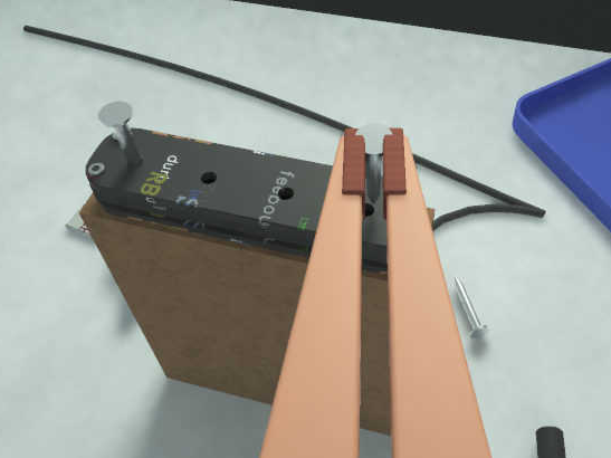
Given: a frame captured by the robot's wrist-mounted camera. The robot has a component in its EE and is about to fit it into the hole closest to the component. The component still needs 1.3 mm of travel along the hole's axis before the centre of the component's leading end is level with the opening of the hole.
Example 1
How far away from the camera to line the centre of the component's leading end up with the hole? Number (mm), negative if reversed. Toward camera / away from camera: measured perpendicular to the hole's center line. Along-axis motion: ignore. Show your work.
Lower end at (373,203), hole at (366,209)
Gap along the axis ≈ 1.3 mm
Pushed straight in, it lands at (373,206)
Its miss has a component of 3.8 px away from the camera
Scale that way ≈ 2.61 px/mm
Offset = 3.8 / 2.61 = 1.5 mm
So: -1.5
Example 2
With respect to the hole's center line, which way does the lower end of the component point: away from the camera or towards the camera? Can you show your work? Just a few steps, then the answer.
Lower end at (373,203)
30 mm back along its center line: (373,146)
If it were straight, that would be at (373,134)
The difference has a component of 11.3 px towards the camera
At about 2.72 px/mm, that's 11.3 / 2.72 = 4.2 mm
Its top leans asin(4.2 / 30) = 8° that way, so its lower end points away from the camera
So: Away
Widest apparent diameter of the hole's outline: 17 px
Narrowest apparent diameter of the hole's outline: 13 px
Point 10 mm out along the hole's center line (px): (365,189)
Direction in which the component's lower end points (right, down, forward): [0.01, 0.54, 0.84]
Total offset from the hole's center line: 2.7 mm
